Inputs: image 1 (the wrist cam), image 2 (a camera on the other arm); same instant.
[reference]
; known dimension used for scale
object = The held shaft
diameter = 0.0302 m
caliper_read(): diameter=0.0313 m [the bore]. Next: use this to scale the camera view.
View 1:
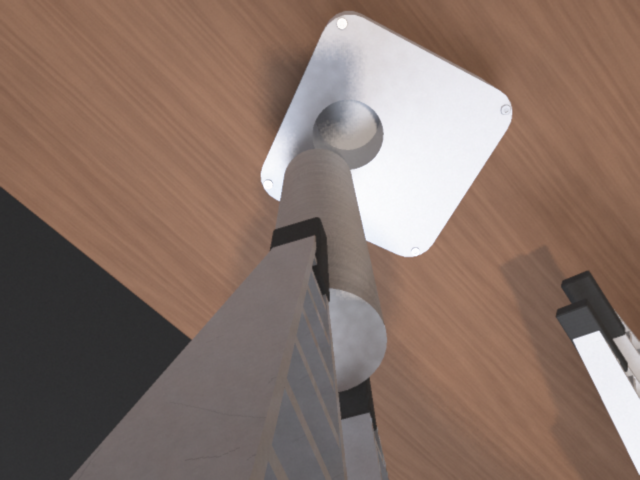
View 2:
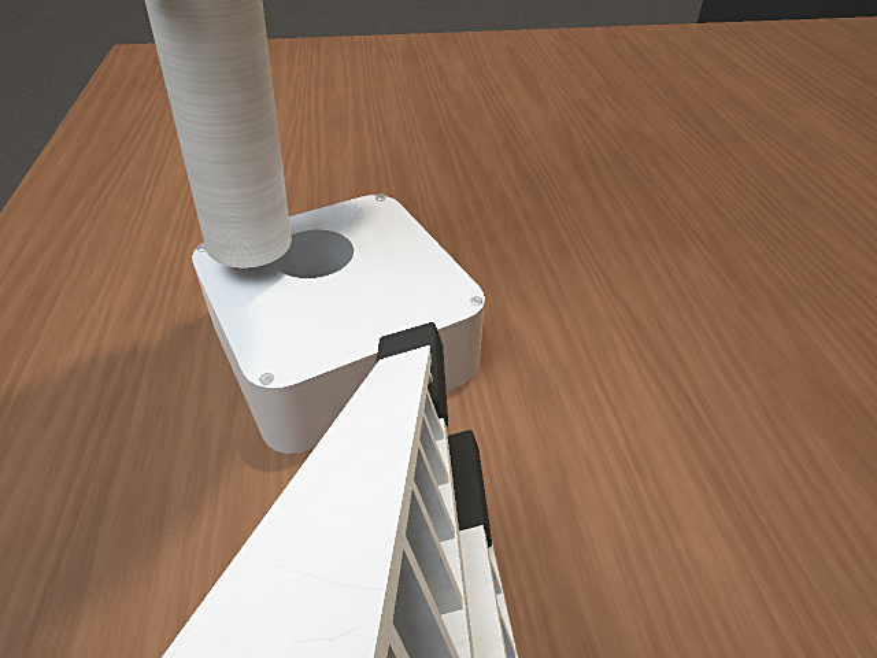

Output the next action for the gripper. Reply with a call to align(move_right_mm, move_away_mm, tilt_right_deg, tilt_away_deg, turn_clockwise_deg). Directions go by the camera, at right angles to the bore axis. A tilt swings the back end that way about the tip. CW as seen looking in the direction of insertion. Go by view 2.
align(22.0, 1.1, -3, 2, 0)
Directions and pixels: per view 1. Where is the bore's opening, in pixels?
[347, 135]
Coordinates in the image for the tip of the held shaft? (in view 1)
[317, 182]
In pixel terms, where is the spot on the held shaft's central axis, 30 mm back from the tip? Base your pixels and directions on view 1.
[318, 208]
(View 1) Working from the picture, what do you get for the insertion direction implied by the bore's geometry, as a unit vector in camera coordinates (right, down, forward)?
[0.03, -0.44, 0.90]
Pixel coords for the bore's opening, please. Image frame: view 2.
[313, 253]
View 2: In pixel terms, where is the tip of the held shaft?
[249, 241]
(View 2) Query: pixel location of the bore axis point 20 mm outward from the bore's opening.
[305, 208]
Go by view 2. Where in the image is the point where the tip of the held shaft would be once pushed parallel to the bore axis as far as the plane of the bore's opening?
[254, 264]
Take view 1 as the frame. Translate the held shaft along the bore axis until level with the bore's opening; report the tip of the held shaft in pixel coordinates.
[319, 174]
